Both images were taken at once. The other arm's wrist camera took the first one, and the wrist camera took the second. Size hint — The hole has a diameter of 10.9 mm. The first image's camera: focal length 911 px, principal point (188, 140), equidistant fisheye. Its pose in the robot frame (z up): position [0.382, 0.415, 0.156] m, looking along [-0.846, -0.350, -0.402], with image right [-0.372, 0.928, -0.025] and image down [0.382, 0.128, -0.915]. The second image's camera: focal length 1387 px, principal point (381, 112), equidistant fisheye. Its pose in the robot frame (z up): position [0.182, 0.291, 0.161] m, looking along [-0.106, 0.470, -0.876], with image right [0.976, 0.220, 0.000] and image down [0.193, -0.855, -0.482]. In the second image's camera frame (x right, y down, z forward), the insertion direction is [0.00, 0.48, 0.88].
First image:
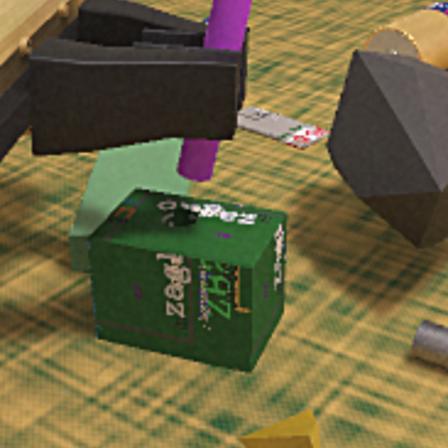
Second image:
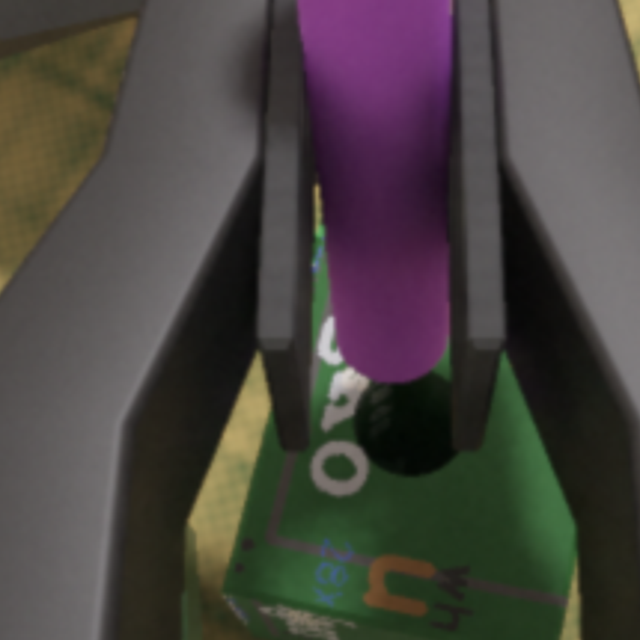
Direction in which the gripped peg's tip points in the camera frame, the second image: [0.03, 0.66, 0.75]
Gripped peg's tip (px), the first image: (194, 173)
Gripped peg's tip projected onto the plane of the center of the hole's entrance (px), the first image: (195, 215)
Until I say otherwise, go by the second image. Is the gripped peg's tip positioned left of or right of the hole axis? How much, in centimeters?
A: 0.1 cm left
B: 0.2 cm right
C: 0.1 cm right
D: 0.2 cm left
D
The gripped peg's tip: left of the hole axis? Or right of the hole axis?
Left
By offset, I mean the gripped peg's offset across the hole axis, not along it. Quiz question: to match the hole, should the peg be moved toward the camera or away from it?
Toward it
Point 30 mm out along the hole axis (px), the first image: (176, 117)
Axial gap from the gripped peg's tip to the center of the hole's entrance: 1.3 cm
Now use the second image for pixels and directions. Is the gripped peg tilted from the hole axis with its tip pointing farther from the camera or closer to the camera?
Closer
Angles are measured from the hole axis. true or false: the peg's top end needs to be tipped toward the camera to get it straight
true
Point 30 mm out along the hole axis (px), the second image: (418, 310)
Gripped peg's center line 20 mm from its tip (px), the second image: (384, 192)
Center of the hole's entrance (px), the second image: (410, 421)
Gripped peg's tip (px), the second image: (391, 334)
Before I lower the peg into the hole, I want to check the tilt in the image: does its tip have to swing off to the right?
No
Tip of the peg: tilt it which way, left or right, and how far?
3° to the left
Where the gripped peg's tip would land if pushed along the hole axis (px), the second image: (390, 379)
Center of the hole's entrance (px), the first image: (179, 217)
